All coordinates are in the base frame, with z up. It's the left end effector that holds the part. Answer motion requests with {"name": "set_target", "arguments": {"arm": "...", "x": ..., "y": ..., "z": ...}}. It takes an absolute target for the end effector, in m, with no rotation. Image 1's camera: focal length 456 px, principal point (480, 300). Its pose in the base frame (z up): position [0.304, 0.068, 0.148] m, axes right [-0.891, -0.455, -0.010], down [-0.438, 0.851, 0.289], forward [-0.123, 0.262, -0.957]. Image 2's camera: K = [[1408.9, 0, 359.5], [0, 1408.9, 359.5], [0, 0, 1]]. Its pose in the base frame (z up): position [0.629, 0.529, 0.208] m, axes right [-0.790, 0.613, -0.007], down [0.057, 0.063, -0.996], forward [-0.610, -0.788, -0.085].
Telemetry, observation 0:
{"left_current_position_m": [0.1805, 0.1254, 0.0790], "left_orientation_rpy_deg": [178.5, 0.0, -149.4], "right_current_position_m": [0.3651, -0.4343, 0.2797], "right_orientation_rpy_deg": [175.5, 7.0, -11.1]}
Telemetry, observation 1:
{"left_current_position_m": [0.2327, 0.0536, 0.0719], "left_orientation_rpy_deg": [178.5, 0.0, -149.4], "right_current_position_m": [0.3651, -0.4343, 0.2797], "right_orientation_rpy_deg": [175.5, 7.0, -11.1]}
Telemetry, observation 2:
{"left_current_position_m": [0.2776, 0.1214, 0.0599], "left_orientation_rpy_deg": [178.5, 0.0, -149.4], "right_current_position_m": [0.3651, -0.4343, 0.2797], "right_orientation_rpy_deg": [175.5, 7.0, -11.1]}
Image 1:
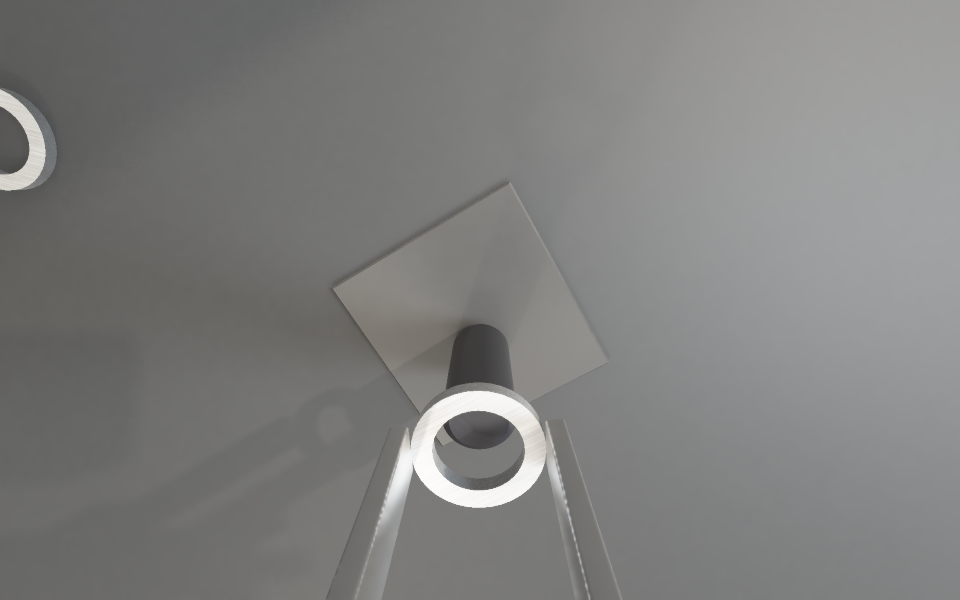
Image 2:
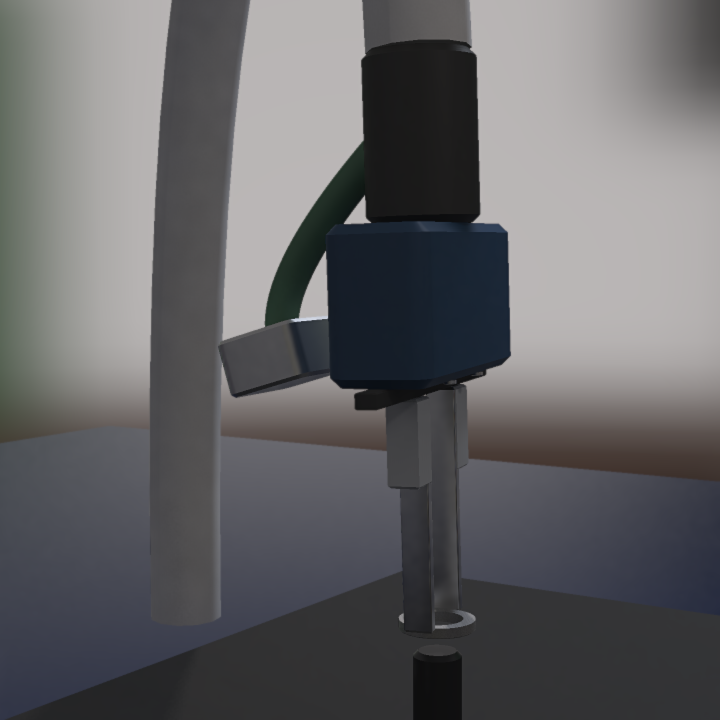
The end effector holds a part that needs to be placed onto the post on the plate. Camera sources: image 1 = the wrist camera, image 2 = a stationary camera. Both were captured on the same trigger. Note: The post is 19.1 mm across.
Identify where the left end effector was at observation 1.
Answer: [0.2327, 0.0536, 0.0719]
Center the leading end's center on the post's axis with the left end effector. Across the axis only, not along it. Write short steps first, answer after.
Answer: Now at [0.2776, 0.1214, 0.0599]
Move by [-0.0001, 0.0001, 0.0000]
x: 0.2776 - 0.0001 = 0.2775
y: 0.1214 + 0.0001 = 0.1215
z: 0.0599 + 0.0000 = 0.0599
Answer: {"name": "set_target", "arguments": {"arm": "left", "x": 0.2775, "y": 0.1215, "z": 0.0599}}
